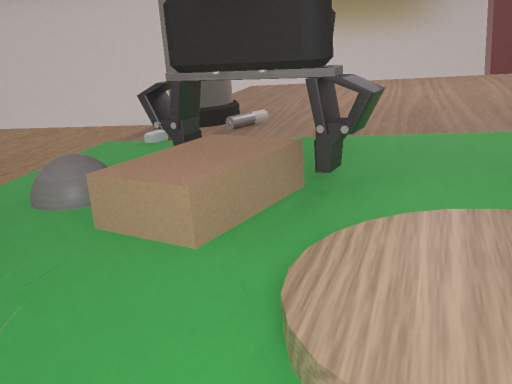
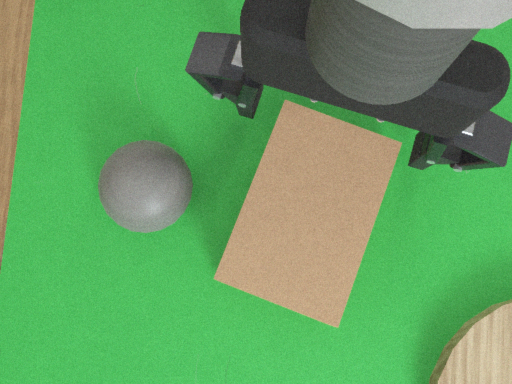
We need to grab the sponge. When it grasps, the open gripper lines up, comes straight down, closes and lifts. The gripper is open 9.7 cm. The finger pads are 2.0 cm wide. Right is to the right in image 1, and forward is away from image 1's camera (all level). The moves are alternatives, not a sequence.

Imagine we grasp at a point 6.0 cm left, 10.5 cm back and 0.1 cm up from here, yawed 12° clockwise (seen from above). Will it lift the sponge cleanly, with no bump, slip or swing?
No.

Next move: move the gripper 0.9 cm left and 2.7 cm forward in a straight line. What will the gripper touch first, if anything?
Nothing

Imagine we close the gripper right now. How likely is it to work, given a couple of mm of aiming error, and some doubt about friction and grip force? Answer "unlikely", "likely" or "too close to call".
likely
